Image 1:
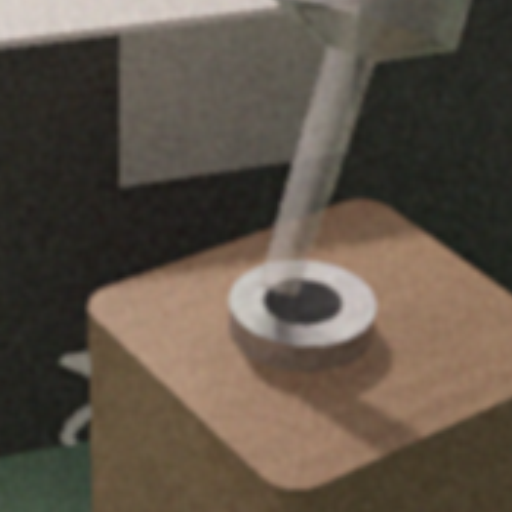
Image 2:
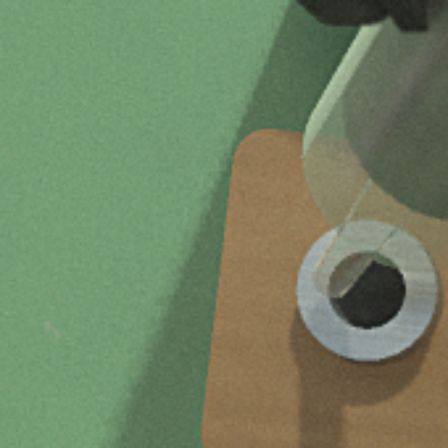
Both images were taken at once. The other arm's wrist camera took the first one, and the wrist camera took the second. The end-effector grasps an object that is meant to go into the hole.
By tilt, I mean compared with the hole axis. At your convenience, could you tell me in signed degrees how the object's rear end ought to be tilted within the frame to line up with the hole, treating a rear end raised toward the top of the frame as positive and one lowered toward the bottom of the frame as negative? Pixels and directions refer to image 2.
-10°
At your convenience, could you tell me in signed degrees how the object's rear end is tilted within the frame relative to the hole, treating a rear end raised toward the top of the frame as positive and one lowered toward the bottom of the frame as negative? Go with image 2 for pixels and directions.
+10°
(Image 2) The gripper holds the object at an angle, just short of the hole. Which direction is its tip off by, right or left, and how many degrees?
Left, 30 degrees
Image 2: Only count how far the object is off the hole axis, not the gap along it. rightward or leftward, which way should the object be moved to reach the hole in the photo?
rightward
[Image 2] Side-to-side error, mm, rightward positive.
-2.8 mm
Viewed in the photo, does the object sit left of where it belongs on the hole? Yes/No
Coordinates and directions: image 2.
Yes
